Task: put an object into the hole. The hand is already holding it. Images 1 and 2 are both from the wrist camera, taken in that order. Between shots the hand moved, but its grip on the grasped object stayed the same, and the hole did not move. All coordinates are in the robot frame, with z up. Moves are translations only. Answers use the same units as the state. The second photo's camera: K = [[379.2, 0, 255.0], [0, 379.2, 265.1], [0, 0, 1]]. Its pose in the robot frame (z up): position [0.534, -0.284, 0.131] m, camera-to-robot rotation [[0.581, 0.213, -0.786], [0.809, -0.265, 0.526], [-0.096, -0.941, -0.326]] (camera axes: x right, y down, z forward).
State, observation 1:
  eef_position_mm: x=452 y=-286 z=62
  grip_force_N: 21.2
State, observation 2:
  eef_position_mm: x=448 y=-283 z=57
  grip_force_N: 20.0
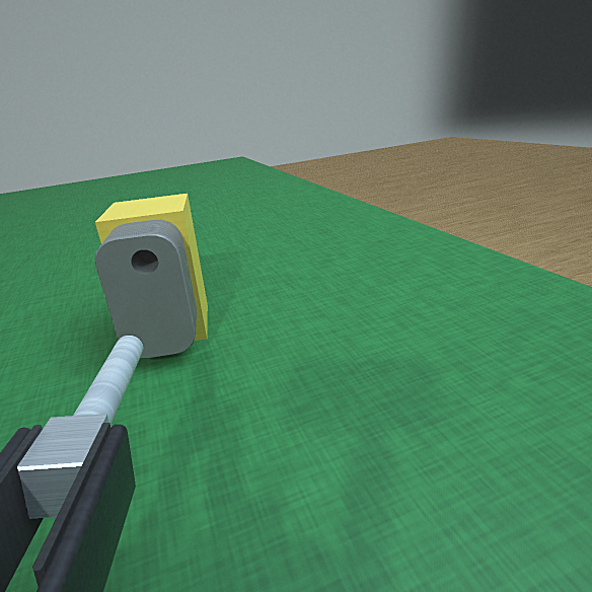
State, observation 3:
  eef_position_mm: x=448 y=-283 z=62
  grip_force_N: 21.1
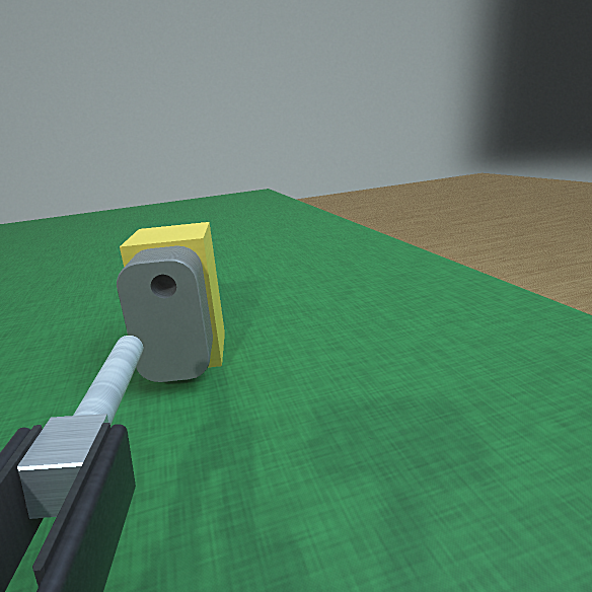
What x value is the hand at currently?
448
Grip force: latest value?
21.1 N
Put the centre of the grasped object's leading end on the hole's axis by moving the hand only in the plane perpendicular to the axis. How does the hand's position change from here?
x=2 y=2 z=3
